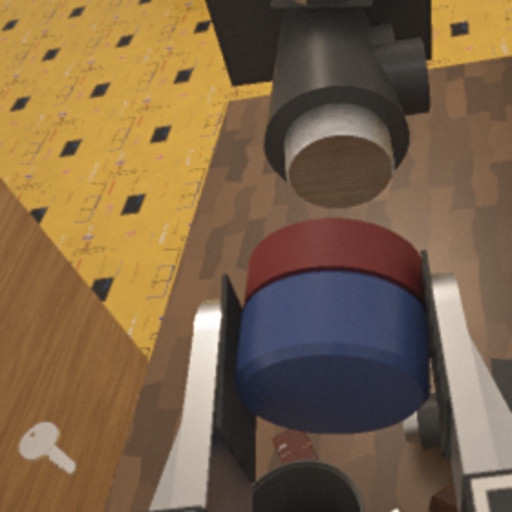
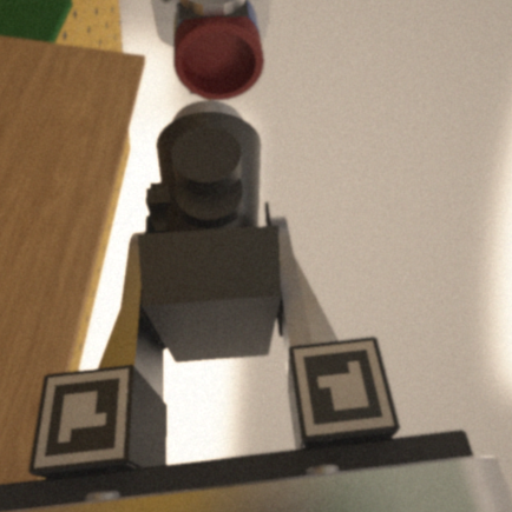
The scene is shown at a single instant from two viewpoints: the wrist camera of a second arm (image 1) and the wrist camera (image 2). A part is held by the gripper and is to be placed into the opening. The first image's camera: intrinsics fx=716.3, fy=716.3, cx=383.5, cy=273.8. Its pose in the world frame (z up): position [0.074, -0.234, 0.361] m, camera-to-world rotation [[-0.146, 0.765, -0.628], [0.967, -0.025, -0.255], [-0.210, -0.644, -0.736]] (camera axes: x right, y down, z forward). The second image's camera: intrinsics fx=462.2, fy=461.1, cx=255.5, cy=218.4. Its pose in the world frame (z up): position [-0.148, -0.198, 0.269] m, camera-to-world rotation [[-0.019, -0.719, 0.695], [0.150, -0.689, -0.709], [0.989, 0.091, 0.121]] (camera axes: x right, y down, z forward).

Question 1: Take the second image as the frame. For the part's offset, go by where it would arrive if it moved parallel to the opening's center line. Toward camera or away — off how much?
0.7 mm away from the camera.
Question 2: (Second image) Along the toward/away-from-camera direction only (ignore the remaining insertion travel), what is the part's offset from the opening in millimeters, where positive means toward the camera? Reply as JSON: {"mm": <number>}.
{"mm": -0.7}
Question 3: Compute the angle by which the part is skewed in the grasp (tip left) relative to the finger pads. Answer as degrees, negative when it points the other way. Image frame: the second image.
-1
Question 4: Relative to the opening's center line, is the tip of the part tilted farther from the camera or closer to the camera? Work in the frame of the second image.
Closer
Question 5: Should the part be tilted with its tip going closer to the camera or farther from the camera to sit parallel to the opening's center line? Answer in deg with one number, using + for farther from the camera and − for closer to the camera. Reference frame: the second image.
+6
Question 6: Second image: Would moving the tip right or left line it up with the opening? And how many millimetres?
Right, 4.9 mm
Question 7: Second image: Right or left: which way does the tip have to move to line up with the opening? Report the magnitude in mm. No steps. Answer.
Right, 4.9 mm
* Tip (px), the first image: x=340, y=174
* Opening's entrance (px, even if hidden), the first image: x=337, y=272
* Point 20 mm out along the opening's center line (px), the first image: x=340, y=187
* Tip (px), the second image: x=207, y=125
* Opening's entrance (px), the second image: x=219, y=65
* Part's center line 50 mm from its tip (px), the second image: x=215, y=279
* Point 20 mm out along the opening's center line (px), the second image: x=222, y=104
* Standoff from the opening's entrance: 28.1 mm
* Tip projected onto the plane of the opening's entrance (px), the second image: x=204, y=67
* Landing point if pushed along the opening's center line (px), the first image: x=336, y=288
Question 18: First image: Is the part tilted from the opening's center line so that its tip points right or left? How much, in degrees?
Right, 6°
